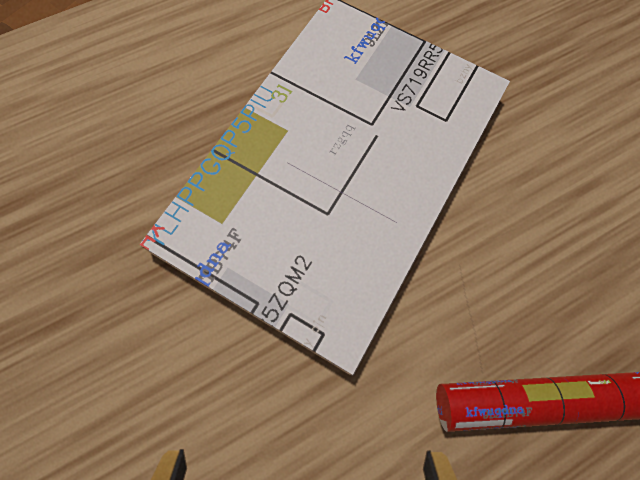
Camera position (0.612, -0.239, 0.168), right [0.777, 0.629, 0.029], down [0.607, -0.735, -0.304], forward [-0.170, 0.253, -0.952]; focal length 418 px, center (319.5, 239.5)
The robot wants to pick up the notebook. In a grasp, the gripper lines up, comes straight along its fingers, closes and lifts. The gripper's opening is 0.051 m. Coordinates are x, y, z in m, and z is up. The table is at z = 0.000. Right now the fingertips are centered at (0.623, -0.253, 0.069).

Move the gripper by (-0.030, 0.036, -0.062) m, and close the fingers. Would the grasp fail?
Yes

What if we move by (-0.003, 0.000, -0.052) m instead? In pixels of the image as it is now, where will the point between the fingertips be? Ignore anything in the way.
(300, 422)

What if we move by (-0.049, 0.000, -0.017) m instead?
(167, 321)
